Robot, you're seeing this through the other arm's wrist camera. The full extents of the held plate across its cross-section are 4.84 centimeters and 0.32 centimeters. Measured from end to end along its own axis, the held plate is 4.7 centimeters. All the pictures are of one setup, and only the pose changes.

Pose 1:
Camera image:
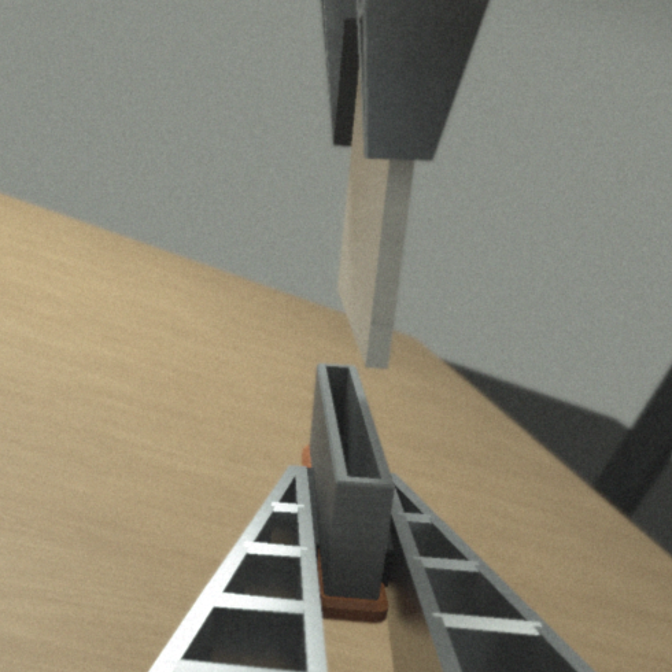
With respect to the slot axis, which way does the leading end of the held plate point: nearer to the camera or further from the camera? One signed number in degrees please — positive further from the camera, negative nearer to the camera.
0

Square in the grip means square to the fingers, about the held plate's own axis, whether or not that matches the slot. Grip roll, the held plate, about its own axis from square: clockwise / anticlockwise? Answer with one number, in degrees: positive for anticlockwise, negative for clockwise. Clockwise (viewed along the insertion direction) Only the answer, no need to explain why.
0

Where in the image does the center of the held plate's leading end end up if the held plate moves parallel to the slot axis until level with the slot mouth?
(348, 411)

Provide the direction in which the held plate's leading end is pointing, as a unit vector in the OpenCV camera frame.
[-0.03, 0.94, 0.34]

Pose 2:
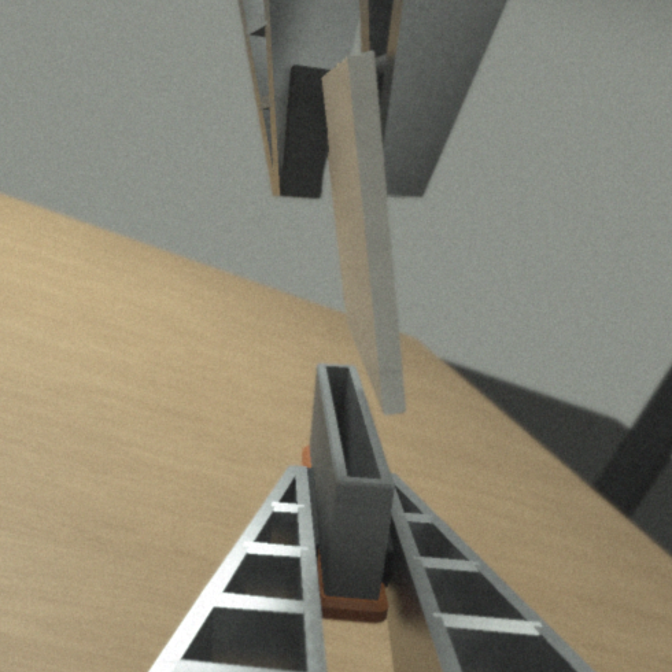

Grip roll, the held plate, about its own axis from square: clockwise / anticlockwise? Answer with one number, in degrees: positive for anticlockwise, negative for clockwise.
-25

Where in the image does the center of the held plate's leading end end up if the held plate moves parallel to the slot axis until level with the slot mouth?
(364, 415)

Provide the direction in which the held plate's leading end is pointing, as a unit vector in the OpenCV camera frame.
[0.18, 0.93, 0.32]

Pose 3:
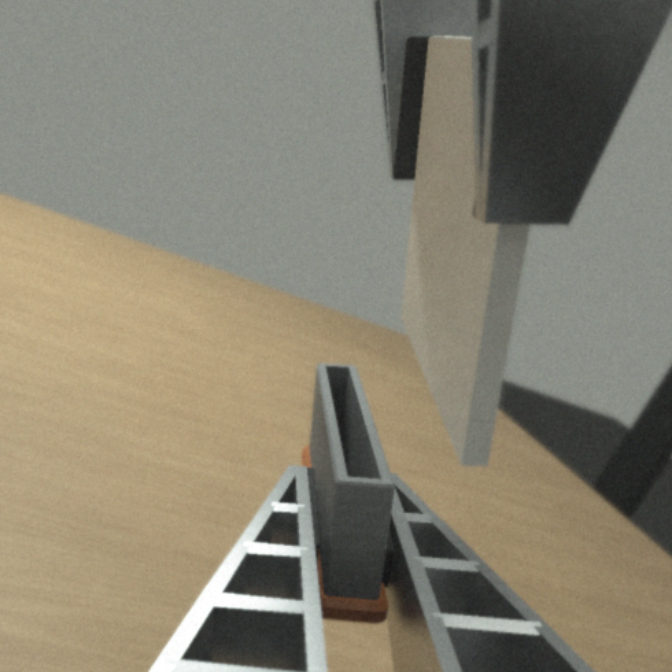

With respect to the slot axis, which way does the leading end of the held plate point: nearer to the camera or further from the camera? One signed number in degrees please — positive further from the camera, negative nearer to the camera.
7

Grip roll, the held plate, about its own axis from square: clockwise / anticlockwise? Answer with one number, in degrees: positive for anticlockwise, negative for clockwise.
0

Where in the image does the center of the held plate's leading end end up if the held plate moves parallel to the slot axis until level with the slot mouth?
(424, 450)

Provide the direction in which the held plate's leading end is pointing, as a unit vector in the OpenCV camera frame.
[0.03, 0.90, 0.44]

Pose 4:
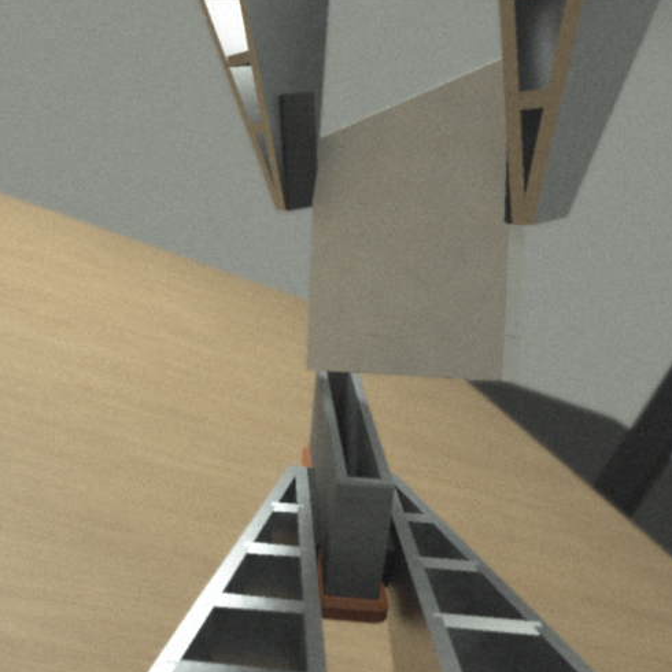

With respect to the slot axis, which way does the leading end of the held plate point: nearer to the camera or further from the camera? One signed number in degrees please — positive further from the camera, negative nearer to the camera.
-18

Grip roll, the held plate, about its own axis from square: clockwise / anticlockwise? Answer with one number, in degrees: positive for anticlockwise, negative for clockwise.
-5

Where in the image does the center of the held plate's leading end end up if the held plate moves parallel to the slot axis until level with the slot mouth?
(388, 414)

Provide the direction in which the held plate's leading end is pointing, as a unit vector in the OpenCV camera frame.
[-0.04, 1.00, 0.02]

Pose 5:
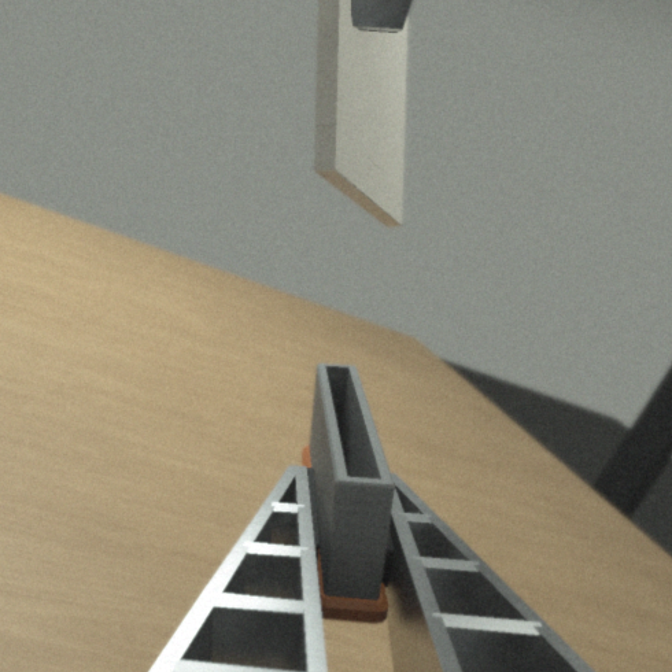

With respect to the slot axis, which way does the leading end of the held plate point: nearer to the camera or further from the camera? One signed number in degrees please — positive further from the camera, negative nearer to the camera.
-17

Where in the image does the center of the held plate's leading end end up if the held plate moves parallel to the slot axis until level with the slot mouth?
(345, 394)

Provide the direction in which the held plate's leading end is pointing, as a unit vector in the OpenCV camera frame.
[-0.02, 1.00, 0.03]

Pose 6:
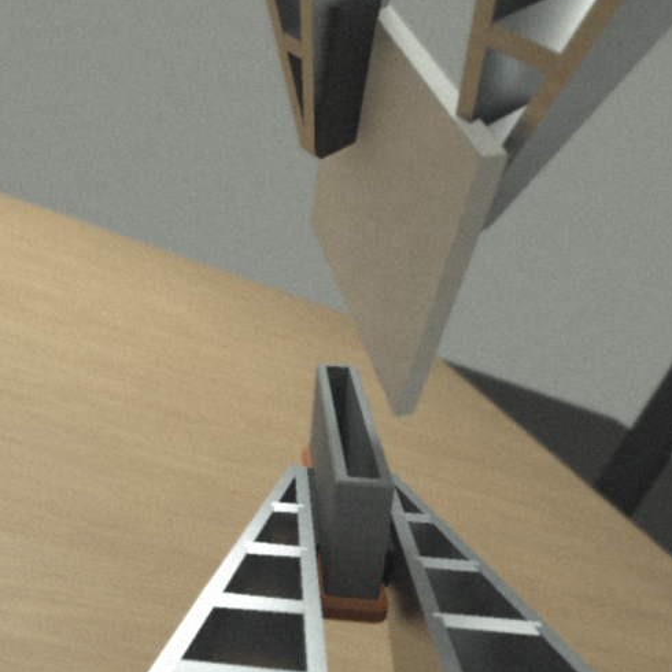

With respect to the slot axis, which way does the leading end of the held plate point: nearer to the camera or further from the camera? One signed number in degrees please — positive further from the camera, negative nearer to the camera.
31

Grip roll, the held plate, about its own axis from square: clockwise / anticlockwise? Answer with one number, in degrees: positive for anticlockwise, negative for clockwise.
-26

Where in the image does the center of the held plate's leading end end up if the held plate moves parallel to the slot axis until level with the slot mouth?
(345, 400)

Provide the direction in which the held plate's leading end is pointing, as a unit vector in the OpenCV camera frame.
[0.02, 0.63, 0.78]

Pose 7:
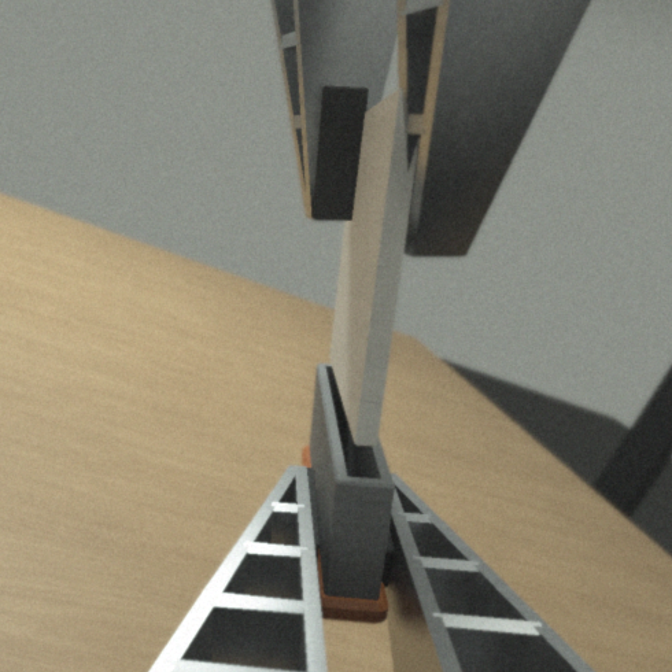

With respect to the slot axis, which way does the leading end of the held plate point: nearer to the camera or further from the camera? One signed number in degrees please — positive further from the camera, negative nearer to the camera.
-4

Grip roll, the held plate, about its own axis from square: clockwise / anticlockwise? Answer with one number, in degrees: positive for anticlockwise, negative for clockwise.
-19

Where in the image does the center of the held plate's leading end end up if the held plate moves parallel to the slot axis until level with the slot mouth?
(346, 417)

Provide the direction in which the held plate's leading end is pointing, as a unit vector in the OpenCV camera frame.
[-0.06, 0.96, 0.28]

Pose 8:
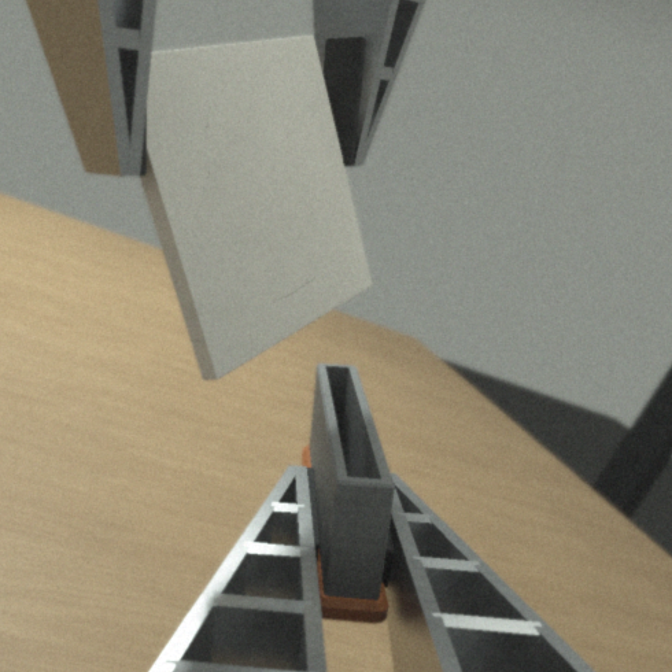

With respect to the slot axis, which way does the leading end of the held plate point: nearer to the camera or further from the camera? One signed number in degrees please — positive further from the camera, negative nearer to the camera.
-1

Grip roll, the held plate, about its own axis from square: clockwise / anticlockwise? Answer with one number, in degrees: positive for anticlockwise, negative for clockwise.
0

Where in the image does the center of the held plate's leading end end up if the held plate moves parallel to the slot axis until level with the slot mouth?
(291, 406)

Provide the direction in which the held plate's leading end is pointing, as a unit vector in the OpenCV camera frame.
[0.29, 0.93, 0.25]
